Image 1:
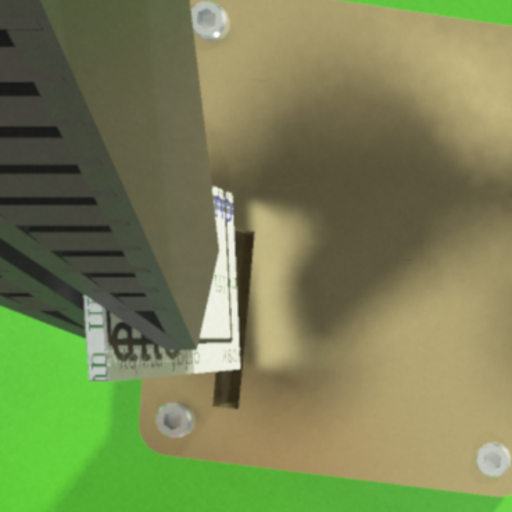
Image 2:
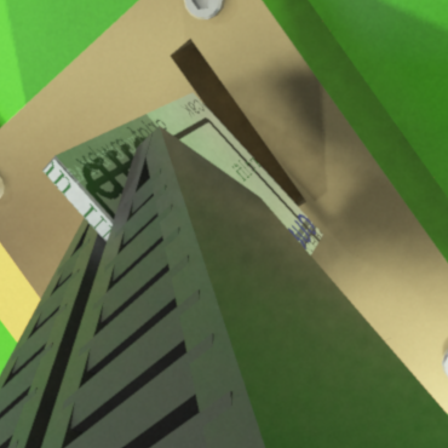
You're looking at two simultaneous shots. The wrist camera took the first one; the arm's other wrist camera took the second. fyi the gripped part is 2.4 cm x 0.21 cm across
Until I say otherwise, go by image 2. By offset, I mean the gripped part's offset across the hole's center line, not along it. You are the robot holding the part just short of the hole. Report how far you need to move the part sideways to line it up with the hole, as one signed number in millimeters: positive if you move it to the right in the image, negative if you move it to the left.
-3.1 mm

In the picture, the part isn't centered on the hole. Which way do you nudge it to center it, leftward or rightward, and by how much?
Leftward, 3.1 mm

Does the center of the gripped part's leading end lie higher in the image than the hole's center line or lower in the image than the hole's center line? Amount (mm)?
lower, 4.1 mm

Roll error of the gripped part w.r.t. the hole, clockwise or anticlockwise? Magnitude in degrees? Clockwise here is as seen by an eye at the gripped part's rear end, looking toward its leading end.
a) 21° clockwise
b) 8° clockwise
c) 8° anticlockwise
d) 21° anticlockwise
c

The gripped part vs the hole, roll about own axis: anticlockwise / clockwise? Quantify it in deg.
anticlockwise, 8°
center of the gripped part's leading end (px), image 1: (228, 282)
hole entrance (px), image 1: (233, 319)
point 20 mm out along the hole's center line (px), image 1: (162, 316)
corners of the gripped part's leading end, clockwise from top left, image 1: (217, 194), (232, 194), (240, 368), (225, 368)
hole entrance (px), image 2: (237, 128)
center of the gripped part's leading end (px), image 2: (252, 167)
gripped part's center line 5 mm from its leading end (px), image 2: (239, 178)
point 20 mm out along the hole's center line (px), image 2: (176, 169)
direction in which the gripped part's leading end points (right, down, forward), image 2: [0.39, -0.29, 0.87]
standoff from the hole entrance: 3.1 mm
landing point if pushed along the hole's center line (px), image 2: (259, 161)
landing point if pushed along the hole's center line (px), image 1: (238, 283)

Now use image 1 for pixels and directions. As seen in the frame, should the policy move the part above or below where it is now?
Below

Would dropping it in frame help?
Yes
